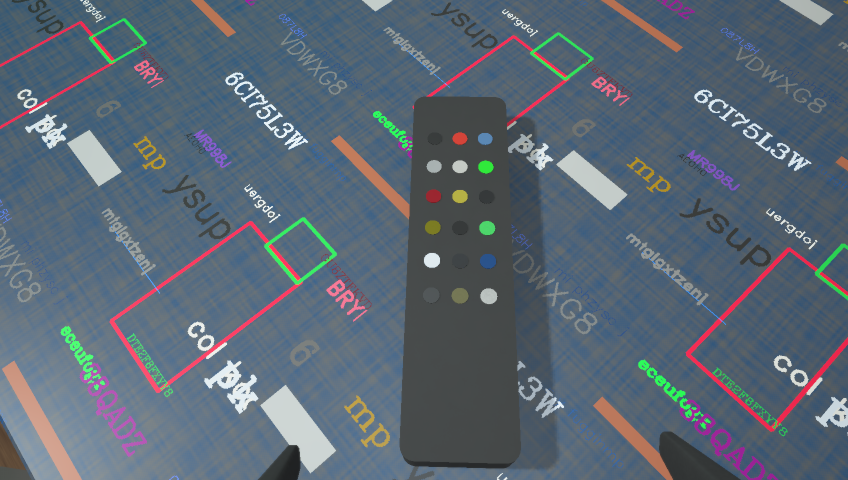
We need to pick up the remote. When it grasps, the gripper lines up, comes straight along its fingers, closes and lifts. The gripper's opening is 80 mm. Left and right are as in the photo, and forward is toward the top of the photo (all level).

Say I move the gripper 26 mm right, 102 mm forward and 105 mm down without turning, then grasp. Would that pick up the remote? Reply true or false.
false
